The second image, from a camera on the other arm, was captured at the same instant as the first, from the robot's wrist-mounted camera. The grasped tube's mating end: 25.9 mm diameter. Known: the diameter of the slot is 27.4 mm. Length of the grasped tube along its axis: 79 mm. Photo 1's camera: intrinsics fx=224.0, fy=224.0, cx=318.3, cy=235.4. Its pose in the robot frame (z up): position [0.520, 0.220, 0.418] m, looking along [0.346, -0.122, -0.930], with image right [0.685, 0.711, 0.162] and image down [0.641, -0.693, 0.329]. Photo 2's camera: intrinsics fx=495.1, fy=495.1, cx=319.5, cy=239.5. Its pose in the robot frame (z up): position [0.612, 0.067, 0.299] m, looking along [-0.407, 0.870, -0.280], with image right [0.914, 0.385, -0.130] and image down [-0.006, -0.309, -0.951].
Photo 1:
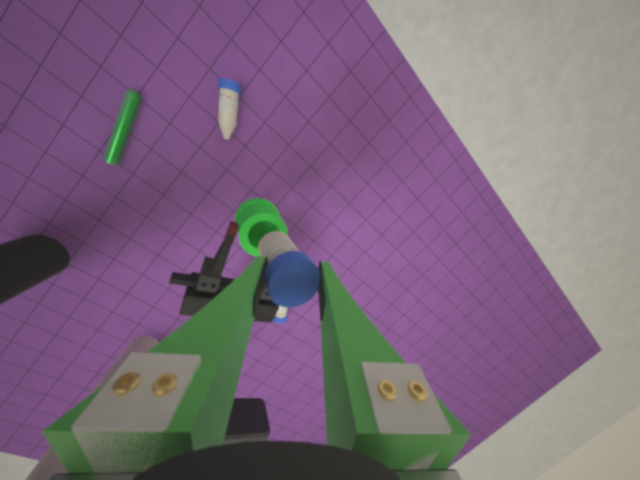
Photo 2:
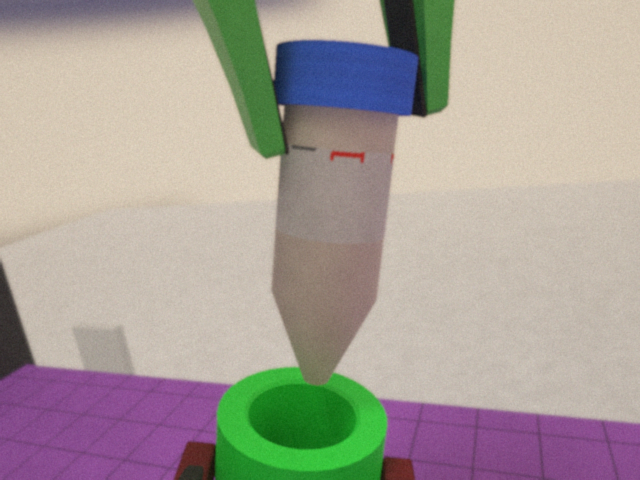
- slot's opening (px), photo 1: (264, 235)
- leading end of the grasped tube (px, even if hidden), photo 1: (269, 236)
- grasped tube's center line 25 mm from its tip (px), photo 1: (275, 247)
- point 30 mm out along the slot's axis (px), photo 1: (269, 250)
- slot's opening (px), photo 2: (302, 410)
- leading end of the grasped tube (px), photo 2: (315, 378)
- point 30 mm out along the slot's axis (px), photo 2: (312, 300)
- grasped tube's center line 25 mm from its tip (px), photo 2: (324, 285)
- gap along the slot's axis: 0.75 cm
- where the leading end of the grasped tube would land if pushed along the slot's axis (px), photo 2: (313, 404)
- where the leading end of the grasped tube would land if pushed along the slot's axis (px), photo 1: (268, 233)

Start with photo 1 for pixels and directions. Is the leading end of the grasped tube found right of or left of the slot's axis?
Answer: right

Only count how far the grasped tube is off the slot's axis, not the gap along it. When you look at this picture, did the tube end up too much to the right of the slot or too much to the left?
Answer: right

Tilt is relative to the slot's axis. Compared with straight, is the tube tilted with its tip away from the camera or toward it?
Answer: It's tilted with its tip away from the camera.

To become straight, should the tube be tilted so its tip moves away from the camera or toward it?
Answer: It should be tilted so its tip moves toward the camera.

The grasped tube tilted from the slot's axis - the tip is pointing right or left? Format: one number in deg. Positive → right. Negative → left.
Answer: -2

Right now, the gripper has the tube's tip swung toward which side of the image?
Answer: Left

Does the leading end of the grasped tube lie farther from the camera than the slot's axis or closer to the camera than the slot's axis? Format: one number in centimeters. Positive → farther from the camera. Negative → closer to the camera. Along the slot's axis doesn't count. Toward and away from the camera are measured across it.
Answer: -0.06
